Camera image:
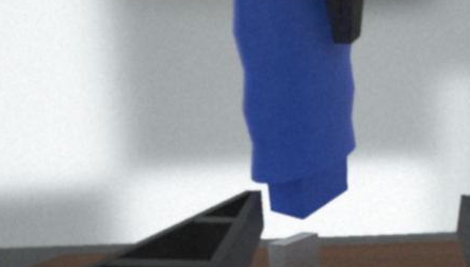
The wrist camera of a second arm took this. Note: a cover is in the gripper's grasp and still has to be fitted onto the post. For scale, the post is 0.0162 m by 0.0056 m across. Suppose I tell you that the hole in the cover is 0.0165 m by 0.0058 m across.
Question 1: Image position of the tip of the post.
(294, 237)

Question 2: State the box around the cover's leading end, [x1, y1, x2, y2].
[268, 183, 349, 221]

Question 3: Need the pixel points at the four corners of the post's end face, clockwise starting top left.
(267, 243), (302, 231), (318, 232), (284, 245)

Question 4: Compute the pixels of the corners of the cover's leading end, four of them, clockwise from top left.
(268, 211), (317, 183), (349, 190), (303, 221)

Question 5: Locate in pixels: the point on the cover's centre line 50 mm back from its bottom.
(298, 5)

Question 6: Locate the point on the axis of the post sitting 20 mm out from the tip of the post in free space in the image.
(290, 166)

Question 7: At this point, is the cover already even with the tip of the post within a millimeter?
no

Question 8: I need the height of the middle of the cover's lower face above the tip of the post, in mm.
10.3 mm

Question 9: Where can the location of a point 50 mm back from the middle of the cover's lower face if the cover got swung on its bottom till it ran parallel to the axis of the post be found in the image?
(301, 13)

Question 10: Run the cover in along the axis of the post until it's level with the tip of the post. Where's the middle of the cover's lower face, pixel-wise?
(312, 237)

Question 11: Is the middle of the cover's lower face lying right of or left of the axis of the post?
right

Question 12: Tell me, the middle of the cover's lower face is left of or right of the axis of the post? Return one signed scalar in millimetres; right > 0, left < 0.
+5.1

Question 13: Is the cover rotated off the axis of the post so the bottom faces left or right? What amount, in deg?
right, 1°

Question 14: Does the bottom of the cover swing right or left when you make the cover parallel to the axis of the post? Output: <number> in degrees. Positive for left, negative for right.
+1

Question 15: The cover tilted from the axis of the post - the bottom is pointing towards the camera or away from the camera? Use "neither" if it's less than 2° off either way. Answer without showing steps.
away

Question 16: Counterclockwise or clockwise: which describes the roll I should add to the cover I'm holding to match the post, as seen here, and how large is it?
Counterclockwise, 3°.

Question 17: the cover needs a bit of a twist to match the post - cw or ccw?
ccw

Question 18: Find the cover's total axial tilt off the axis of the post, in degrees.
17°
